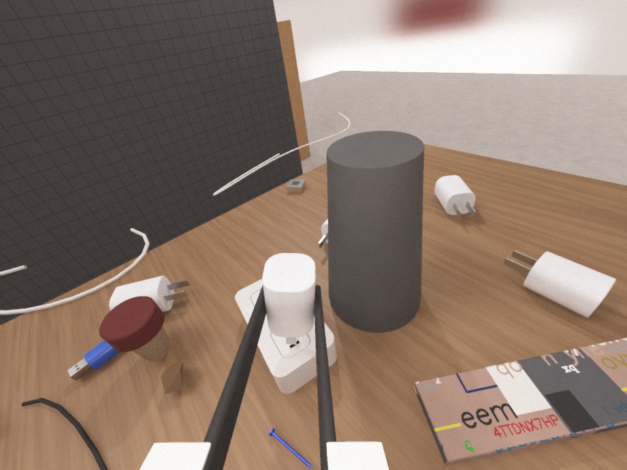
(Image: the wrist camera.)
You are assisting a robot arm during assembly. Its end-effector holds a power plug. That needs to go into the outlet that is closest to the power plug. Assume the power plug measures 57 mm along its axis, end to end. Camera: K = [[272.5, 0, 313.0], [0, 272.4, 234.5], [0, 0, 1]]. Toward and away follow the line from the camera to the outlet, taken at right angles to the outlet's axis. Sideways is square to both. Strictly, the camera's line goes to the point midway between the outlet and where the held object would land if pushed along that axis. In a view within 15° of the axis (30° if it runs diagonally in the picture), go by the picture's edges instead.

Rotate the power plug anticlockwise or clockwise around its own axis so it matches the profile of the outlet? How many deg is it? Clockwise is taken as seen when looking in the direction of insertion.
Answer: anticlockwise, 30.8 degrees

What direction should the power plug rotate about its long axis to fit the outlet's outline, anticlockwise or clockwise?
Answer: anticlockwise

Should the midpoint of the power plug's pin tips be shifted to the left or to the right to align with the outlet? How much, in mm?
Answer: left, 1.6 mm

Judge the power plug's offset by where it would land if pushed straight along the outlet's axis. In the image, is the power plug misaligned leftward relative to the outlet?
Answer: No

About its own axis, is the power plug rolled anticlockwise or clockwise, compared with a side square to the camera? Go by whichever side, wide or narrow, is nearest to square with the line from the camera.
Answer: clockwise

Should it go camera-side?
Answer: No.

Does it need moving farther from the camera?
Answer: Yes.

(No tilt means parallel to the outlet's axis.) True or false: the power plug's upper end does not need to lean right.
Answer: true

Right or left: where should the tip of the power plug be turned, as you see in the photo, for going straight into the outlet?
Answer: right
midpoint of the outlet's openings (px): [290, 336]
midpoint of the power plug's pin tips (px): [291, 334]
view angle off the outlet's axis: 33.3 degrees
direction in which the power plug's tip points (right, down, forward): [-0.03, 0.80, 0.60]
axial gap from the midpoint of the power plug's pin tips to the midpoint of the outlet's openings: 3.7 mm
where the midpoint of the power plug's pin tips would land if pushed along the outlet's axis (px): [292, 337]
